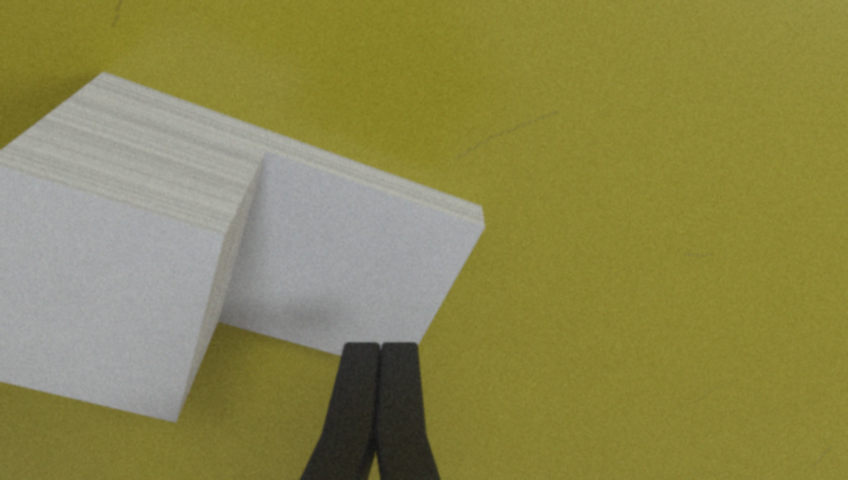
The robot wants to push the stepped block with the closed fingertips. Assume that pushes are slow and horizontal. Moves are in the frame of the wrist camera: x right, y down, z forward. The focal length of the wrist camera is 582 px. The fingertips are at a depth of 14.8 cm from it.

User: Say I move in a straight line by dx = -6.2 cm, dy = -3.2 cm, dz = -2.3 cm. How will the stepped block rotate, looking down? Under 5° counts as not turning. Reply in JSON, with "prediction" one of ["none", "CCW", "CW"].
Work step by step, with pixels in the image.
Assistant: The push goes from [381, 356] to [85, 229].
In the image, it goes mostly left.
The center of mass is at [195, 253]. Projected to the push's height, it's at [176, 289].
The push's line passes above the center of mass.
Pushing left, above the center of mass, turns it counterclockwise.
Answer: {"prediction": "CCW"}

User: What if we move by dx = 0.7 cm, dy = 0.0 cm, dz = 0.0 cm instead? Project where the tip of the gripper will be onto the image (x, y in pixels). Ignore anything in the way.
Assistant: [409, 356]
